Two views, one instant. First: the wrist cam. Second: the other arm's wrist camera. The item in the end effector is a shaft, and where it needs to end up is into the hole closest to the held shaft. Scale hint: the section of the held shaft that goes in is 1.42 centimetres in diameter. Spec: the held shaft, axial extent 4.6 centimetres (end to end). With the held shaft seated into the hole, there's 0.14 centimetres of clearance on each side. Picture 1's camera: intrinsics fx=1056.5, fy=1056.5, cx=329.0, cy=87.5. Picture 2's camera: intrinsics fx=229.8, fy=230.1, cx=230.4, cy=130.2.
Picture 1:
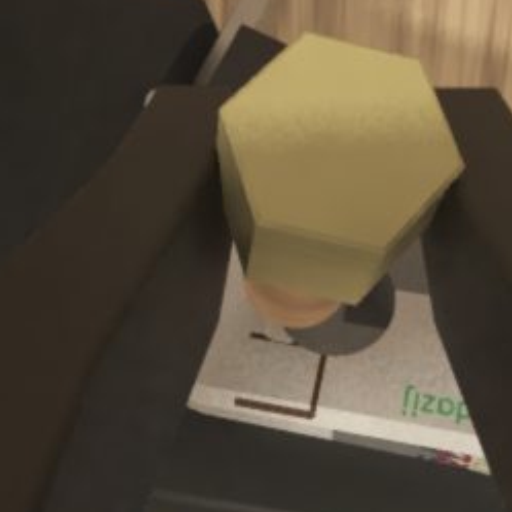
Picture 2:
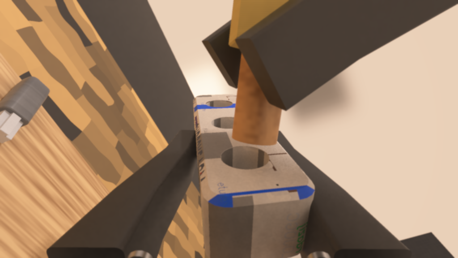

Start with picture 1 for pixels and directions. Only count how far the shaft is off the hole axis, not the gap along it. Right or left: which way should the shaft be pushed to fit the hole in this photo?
It should be pushed to the right.
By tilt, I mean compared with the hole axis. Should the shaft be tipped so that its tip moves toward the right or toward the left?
Its tip should move toward the right.
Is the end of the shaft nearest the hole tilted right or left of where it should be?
left
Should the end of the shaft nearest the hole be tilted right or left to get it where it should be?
right
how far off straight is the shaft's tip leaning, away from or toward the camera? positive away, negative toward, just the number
+10.6°
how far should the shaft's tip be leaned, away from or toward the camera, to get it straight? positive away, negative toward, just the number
-10.6°
